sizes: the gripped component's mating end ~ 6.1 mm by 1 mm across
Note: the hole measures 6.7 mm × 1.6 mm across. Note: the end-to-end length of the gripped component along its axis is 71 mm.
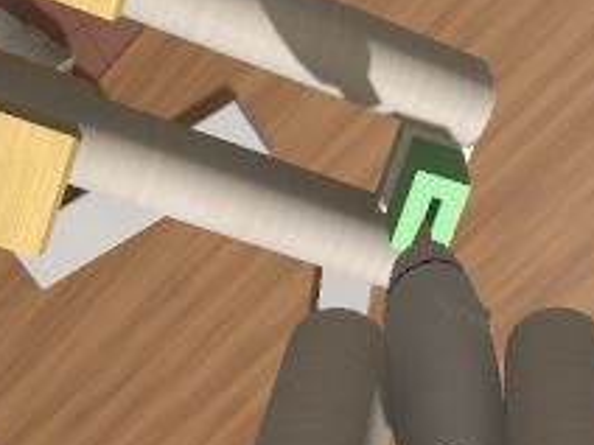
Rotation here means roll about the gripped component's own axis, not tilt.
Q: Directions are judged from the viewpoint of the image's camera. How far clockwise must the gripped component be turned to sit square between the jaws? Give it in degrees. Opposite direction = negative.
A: -26
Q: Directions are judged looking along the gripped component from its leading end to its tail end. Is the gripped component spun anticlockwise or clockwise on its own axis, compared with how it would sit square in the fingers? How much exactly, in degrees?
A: 26 degrees anticlockwise
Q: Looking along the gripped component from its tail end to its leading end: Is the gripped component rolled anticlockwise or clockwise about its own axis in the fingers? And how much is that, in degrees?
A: 26 degrees clockwise
